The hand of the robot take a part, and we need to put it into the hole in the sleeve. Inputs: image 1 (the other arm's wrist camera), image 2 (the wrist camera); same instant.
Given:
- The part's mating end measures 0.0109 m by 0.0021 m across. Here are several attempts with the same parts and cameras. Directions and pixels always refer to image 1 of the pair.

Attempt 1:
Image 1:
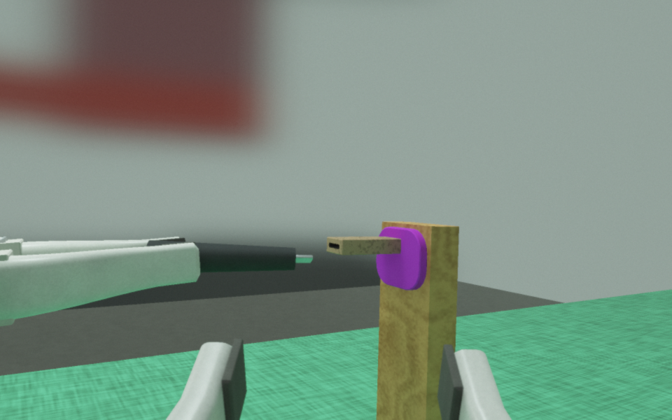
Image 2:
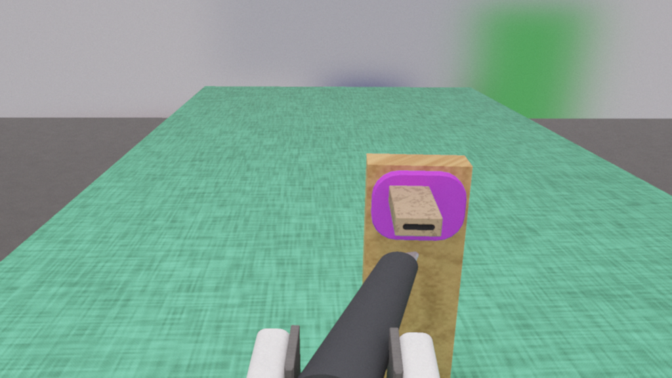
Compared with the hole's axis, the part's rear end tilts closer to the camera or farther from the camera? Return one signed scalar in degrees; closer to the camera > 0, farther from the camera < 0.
-17

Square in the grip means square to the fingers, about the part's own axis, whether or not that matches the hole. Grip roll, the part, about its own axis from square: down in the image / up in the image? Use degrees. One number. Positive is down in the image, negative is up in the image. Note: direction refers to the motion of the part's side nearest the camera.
-17

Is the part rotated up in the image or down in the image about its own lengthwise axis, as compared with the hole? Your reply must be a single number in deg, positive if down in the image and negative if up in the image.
-17

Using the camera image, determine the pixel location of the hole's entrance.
(334, 245)

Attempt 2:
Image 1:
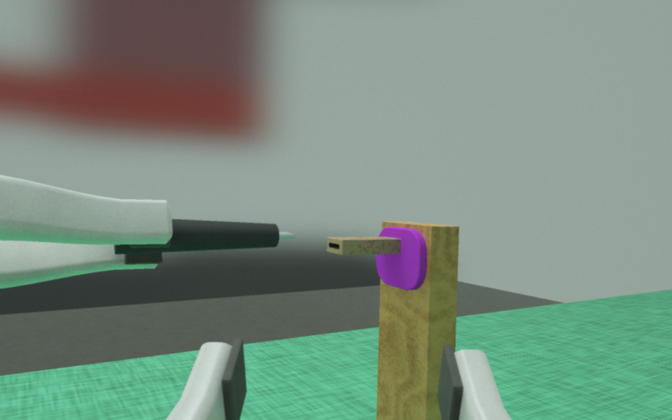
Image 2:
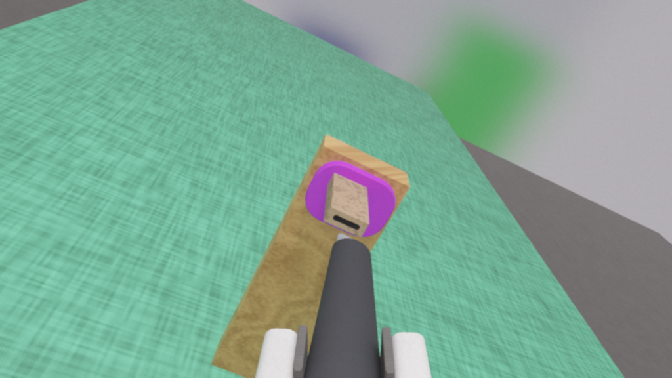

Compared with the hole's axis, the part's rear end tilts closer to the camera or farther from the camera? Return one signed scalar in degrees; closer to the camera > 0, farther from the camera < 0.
-2

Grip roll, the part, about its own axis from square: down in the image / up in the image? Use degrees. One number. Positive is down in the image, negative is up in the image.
28

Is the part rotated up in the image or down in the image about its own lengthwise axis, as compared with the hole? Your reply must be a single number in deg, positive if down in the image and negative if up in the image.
2

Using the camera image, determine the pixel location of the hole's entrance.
(334, 245)

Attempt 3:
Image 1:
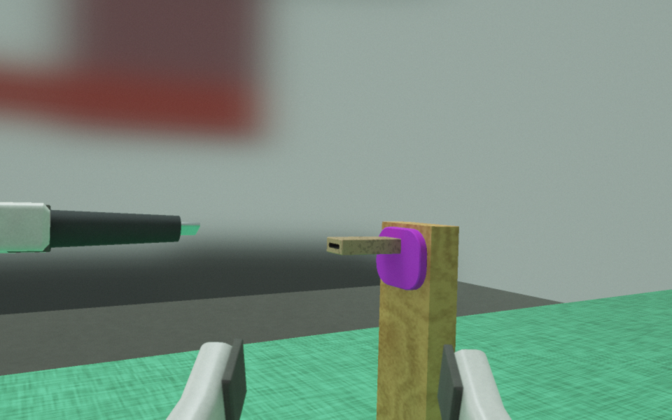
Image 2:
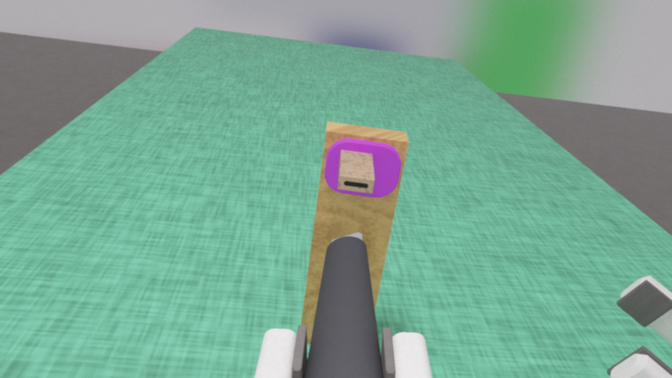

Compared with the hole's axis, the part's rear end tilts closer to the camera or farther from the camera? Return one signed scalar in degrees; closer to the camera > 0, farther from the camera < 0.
0

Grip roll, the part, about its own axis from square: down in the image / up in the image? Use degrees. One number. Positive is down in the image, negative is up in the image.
-19

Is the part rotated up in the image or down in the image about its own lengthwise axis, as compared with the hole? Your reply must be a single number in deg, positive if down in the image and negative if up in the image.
-26

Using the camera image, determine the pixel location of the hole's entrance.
(334, 245)

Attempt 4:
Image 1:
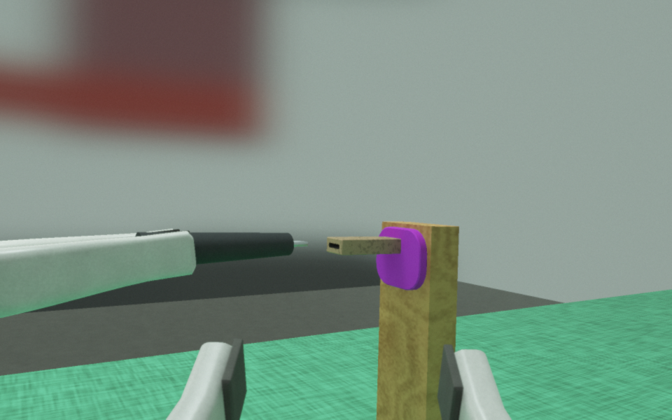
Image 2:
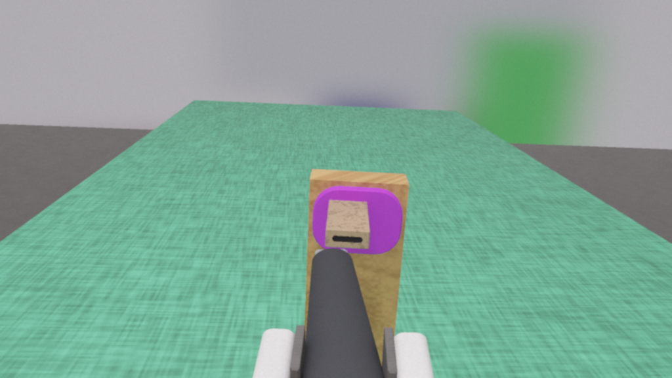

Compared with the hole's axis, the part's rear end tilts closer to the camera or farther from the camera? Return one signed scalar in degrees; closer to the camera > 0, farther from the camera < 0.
4

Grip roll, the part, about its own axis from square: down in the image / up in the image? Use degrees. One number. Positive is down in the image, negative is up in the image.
0

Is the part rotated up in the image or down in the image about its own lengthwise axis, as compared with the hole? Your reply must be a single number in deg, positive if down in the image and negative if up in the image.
-2

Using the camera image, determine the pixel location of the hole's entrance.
(334, 245)
